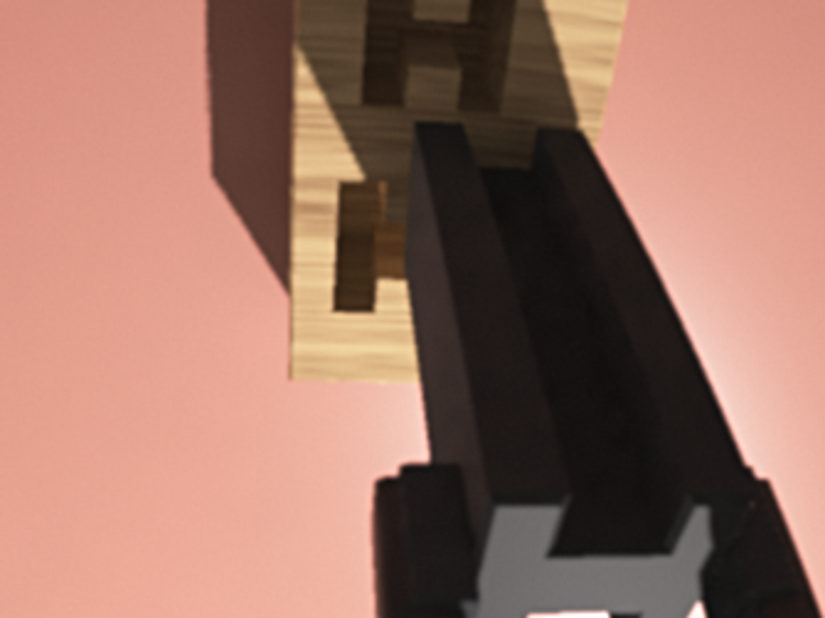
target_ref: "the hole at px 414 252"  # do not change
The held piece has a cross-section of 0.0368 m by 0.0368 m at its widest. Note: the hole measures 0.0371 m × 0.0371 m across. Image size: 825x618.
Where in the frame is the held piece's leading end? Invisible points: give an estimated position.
(489, 195)
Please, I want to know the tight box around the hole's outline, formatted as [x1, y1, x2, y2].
[331, 180, 503, 317]
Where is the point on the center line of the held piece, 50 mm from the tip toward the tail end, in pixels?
(531, 333)
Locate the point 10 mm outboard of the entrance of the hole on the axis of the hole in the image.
(418, 277)
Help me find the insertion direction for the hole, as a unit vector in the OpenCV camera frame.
[0.00, -0.75, 0.66]
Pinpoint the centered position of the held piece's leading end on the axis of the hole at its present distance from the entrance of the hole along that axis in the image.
(414, 253)
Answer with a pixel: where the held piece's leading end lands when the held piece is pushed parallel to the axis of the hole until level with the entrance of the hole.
(489, 194)
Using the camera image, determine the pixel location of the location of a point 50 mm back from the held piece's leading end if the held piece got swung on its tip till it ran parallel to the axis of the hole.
(531, 333)
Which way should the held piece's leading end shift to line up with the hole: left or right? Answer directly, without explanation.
left
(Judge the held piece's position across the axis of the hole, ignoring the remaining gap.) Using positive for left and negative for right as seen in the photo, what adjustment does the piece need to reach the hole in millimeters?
+19.8 mm
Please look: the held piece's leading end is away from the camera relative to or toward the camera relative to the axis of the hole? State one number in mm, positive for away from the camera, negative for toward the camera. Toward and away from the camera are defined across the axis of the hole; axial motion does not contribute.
-11.2
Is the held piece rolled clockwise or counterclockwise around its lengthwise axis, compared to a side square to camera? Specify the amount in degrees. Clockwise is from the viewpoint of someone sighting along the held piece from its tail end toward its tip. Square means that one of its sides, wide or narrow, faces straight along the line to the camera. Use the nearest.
clockwise, 22°
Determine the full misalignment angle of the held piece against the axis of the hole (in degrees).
0°
